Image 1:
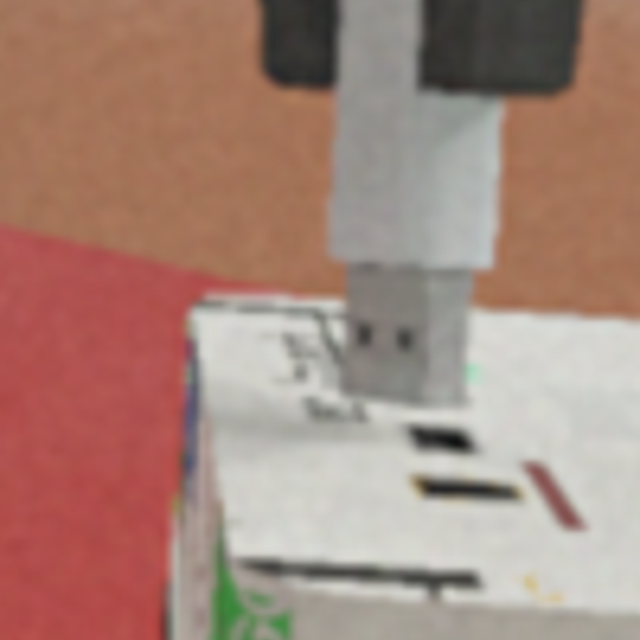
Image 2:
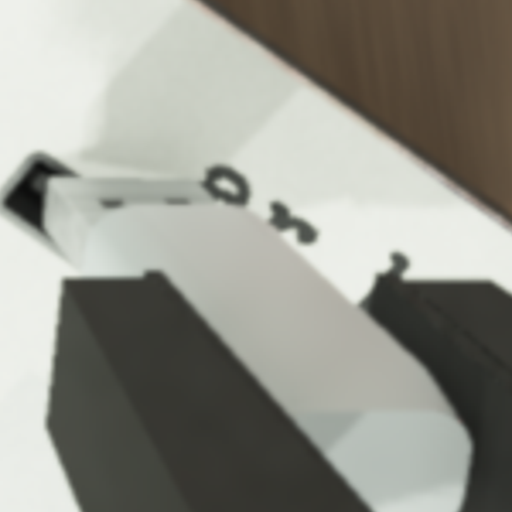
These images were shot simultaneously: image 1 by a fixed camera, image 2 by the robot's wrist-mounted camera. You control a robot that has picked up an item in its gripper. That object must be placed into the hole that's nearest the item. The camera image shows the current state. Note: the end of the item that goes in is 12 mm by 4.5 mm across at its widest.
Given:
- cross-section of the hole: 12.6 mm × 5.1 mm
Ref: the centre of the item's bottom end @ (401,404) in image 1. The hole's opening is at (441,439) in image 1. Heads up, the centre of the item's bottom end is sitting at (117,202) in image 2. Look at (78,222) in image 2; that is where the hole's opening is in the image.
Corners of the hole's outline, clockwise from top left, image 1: (405,423), (463,427), (479,455), (418,451)
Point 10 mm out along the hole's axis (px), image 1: (450,323)
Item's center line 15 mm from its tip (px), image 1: (411,229)
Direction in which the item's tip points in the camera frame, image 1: [-0.06, 1.00, -0.03]
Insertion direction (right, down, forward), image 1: [-0.07, 0.99, 0.07]
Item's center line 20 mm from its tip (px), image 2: (216,312)
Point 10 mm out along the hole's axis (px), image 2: (109,267)
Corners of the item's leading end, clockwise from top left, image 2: (47,176), (193,177), (186,228), (42,227)
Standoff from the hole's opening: 3 mm
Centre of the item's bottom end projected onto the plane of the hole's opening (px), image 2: (109,191)
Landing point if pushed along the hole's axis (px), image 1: (399,435)
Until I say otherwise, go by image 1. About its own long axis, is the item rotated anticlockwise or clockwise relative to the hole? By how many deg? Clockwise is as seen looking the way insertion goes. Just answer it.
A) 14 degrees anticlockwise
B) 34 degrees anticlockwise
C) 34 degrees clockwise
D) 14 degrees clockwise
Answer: B
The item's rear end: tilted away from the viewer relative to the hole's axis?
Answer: Yes
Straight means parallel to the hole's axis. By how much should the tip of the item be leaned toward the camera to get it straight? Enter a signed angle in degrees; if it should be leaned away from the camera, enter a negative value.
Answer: -6°
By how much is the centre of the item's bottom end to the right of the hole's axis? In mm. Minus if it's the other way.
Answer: -4
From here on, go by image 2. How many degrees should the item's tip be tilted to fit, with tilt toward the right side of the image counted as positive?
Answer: 5°
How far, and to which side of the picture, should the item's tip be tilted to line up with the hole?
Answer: 5° to the right
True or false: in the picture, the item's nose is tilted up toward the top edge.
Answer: True
